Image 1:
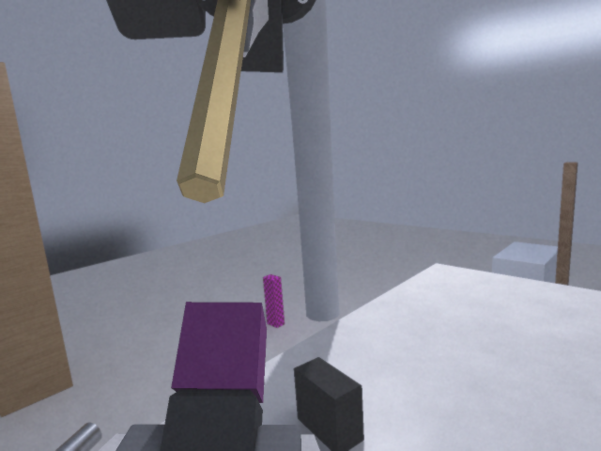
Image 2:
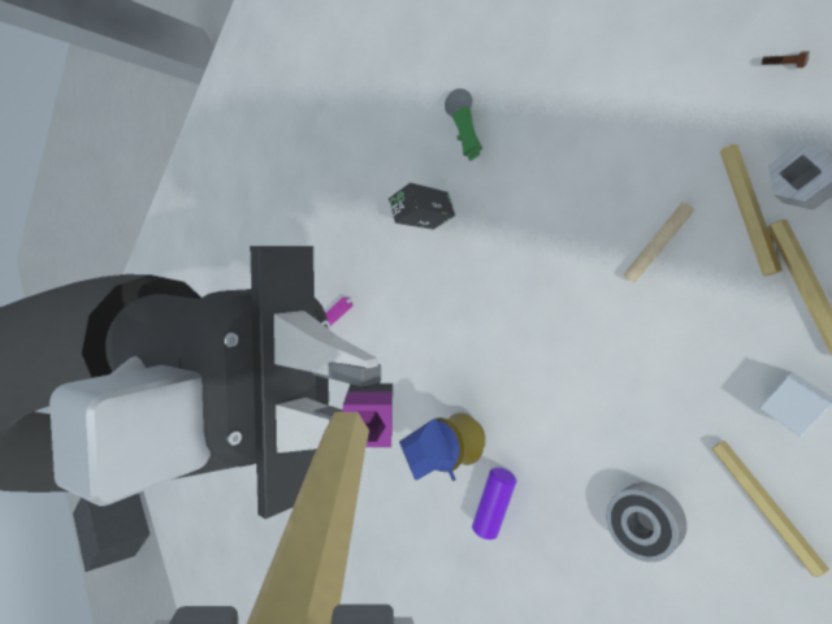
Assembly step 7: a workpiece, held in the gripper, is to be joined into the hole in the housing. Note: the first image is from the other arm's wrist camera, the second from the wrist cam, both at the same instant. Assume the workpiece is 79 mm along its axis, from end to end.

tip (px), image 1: (200, 191)
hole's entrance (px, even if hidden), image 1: (229, 316)
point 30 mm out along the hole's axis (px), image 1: (244, 181)
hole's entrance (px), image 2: (367, 426)
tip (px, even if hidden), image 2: (346, 429)
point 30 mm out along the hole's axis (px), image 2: (358, 473)
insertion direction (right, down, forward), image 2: [-0.03, -0.12, 0.99]
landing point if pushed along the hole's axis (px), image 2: (355, 397)
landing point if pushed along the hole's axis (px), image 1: (178, 309)
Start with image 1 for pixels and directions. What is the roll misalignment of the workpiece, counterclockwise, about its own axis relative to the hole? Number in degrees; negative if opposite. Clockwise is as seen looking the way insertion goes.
0
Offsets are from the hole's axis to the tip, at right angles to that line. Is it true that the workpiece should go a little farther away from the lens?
Yes
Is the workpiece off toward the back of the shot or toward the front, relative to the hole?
Toward the front
